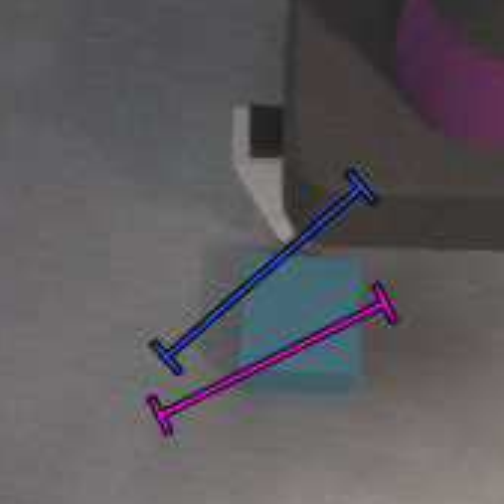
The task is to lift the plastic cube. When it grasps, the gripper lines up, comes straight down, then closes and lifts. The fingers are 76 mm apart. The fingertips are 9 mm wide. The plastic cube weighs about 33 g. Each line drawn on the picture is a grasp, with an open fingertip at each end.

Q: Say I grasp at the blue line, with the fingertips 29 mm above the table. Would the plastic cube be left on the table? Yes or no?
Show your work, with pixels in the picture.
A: Open fingertips: [166, 357] and [361, 187]
Way in: clear.
The fingers overlap it by 5 mm from their tips.
They only catch its edge, so the first finger pushes it aside.
Answer: Yes
